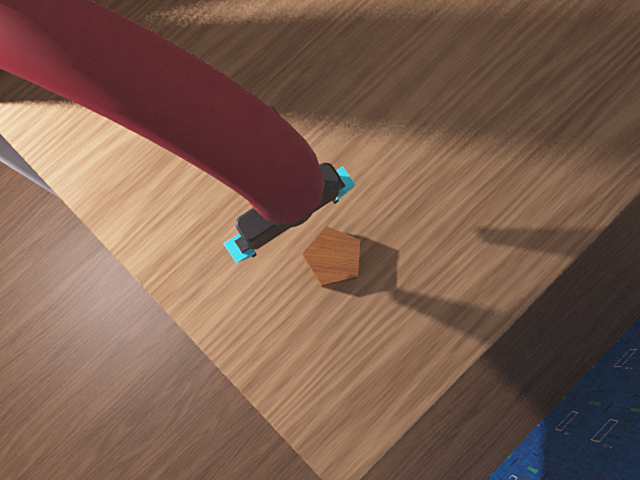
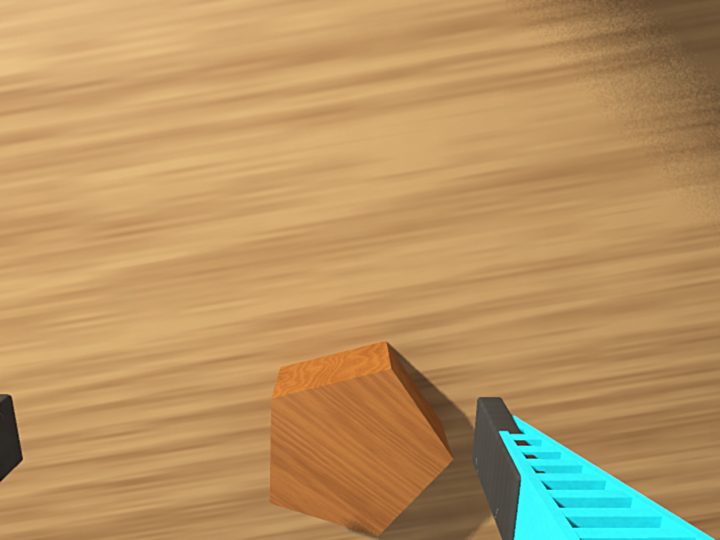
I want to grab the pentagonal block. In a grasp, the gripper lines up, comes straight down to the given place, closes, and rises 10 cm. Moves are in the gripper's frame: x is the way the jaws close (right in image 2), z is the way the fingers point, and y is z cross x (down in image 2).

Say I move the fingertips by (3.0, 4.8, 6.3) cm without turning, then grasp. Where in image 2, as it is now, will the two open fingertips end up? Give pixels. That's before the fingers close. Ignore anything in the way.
(232, 446) and (503, 447)

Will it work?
Yes.

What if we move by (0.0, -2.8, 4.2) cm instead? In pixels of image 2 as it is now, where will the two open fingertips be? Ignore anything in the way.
(97, 258) and (446, 262)
